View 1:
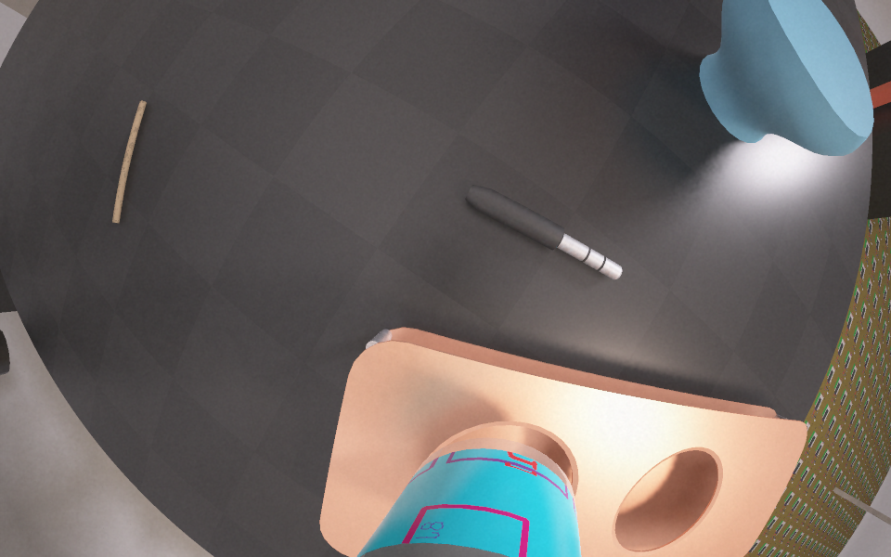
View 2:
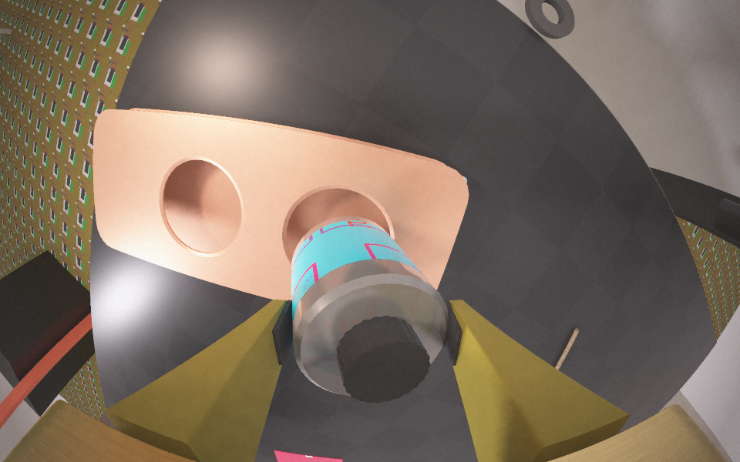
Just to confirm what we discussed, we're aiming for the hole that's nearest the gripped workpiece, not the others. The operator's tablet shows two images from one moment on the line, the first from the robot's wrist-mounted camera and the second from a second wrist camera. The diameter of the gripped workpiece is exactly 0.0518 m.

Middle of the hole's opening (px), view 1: (498, 493)
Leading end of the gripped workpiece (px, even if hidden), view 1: (490, 505)
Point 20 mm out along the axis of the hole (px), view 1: (507, 528)
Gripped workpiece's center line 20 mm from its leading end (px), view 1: (480, 546)
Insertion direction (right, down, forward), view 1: [0.00, -0.02, 1.00]
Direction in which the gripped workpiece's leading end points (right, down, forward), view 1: [0.24, -0.01, 0.97]
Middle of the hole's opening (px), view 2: (337, 241)
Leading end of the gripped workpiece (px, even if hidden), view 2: (345, 266)
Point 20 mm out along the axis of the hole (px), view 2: (332, 257)
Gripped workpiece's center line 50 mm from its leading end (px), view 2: (370, 330)
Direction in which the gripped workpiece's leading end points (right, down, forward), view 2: [-0.24, -0.33, 0.91]
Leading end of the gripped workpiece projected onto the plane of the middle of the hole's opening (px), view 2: (347, 252)
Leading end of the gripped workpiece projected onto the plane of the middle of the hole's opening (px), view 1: (486, 479)
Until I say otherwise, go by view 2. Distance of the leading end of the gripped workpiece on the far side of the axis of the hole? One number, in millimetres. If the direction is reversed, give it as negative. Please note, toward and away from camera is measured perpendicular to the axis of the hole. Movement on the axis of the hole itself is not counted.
5.1
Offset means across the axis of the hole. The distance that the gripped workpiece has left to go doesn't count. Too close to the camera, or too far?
Too far.
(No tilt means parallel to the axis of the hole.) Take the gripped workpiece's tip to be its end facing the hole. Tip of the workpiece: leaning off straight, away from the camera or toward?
Away
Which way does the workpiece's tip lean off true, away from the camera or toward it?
Away
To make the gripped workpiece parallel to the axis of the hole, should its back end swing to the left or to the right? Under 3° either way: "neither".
Left
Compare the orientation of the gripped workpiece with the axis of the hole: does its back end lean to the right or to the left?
Right
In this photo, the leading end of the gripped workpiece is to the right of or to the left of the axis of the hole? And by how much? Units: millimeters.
Right, 6.6 mm
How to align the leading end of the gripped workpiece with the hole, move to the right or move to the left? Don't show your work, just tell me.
Left
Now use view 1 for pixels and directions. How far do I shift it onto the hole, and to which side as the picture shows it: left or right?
3.4 mm to the right
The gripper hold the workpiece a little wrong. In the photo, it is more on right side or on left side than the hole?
Left side
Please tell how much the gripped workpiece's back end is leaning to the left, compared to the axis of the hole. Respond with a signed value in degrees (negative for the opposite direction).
14
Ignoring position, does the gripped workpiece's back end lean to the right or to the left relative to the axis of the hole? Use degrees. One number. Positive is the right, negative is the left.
-14
